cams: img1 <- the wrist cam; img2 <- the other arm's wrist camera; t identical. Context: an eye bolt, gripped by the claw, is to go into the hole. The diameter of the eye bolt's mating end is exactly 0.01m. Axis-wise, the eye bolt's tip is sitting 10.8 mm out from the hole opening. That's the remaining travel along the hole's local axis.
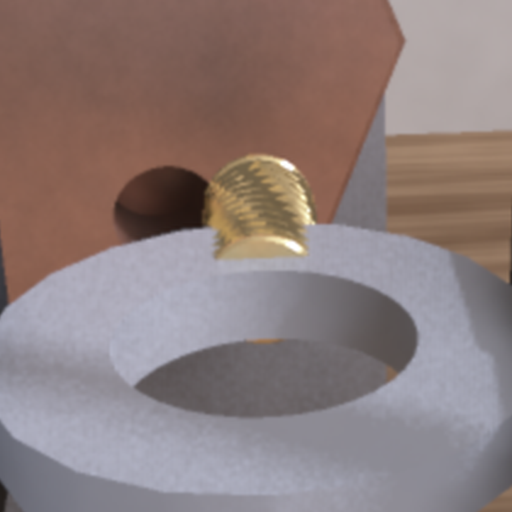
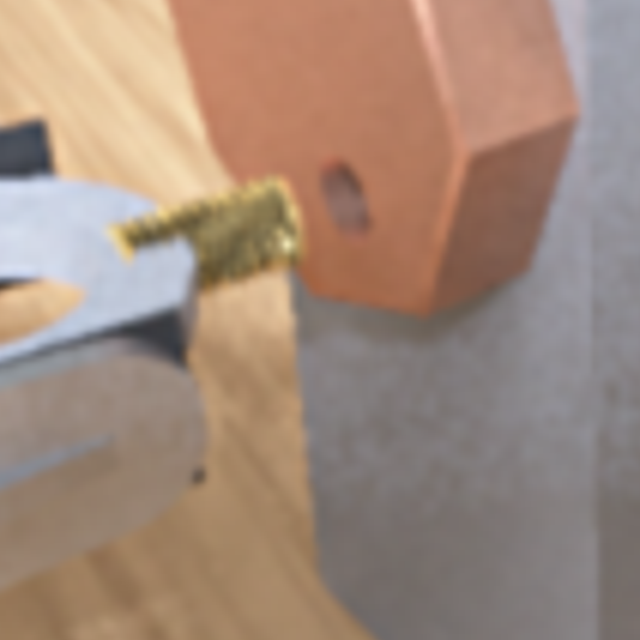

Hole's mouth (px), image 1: (167, 216)
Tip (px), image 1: (259, 204)
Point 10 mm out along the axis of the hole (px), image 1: (178, 260)
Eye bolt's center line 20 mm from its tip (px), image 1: (263, 306)
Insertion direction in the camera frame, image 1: [-0.24, -0.45, 0.86]
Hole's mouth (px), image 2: (344, 200)
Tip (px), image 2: (287, 220)
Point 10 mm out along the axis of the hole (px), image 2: (263, 231)
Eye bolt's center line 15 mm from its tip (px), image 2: (143, 264)
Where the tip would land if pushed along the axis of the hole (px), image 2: (378, 186)
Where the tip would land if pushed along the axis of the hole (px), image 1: (242, 160)
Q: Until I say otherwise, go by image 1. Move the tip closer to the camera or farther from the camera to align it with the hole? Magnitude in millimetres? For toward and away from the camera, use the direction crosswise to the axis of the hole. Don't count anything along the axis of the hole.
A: 3.3 mm farther
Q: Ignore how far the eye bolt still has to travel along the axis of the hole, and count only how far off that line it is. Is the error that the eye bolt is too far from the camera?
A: No
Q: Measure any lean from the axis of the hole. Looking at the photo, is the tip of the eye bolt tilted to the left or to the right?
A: To the right.
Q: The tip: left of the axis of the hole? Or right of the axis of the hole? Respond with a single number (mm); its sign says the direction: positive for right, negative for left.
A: 8.4
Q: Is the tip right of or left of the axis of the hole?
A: Right
